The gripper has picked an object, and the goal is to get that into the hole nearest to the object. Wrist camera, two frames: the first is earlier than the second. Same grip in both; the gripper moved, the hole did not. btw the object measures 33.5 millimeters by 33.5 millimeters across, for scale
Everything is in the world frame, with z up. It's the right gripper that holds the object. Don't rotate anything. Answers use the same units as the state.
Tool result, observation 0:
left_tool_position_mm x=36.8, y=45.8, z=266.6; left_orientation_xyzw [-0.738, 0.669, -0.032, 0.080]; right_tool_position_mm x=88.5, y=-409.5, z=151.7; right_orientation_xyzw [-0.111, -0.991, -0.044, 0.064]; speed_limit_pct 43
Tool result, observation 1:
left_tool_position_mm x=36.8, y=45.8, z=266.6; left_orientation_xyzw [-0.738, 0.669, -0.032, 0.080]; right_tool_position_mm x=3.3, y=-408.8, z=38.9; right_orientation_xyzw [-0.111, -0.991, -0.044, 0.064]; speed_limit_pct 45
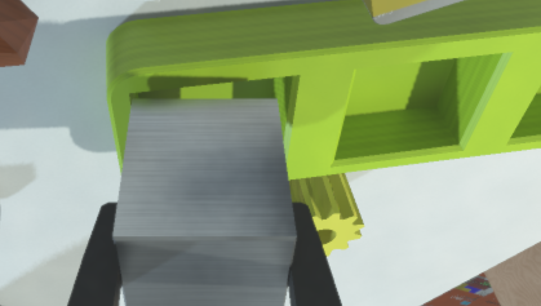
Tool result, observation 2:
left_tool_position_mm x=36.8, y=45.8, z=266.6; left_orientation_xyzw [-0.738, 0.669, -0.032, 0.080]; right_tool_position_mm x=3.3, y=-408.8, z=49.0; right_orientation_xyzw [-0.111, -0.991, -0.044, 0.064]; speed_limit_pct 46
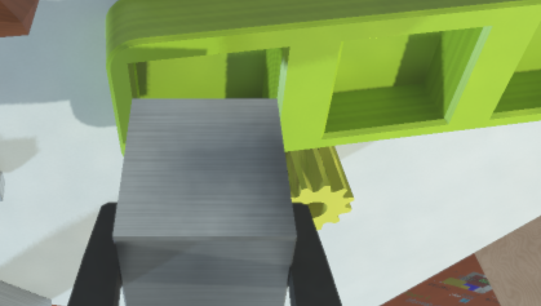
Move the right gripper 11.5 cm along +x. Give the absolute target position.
x=118.3, y=-408.8, z=49.0
